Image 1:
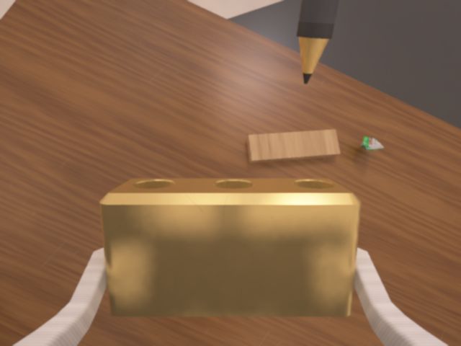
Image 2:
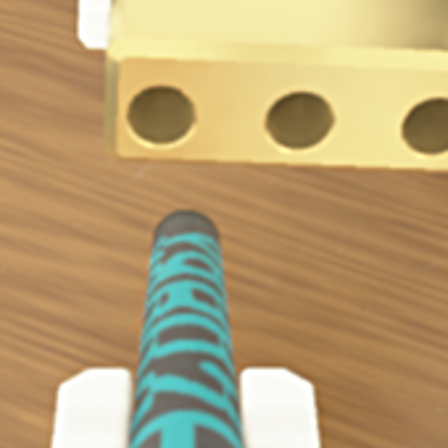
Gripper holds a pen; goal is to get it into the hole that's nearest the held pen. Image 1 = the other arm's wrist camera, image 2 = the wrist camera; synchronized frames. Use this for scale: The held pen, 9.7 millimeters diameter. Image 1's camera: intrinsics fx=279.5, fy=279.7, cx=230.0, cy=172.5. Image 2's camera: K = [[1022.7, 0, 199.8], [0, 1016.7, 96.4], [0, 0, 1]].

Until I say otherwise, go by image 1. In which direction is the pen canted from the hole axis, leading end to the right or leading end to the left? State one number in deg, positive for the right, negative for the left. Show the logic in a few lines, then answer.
Leading end at [305, 83]
10 mm back along its center line: [312, 47]
If it were straight, that would be at [307, 48]
The difference has a component of 4.9 px to the right
At about 3.59 px/mm, that's 4.9 / 3.59 = 1.4 mm
Its rear end leans asin(1.4 / 10) = 8° that way, so its leading end points to the left
Final answer: -8
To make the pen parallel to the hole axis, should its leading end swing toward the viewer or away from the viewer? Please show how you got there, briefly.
If it were straight, the pen would be seen about 97° from end-on
It's seen about 79° from end-on
Its rear end leans 97 - 79 = 18° toward the viewer, so its leading end points away from the viewer
Final answer: toward
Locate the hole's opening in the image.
[313, 183]
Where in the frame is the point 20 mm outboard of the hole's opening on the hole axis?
[316, 119]
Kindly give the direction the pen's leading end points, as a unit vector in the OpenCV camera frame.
[-0.05, 0.87, 0.49]
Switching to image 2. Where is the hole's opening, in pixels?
[161, 116]
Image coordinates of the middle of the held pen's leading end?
[186, 218]
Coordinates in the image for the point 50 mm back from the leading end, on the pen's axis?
[186, 342]
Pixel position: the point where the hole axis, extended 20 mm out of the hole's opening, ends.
[162, 175]
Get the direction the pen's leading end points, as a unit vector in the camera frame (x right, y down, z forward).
[-0.01, -0.15, 0.99]
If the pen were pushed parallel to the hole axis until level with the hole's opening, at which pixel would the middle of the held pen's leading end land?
[181, 122]
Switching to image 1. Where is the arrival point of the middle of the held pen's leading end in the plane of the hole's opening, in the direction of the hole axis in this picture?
[300, 183]
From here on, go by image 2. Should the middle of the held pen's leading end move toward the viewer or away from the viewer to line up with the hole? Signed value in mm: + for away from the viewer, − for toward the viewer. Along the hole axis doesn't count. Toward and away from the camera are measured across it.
-1.4
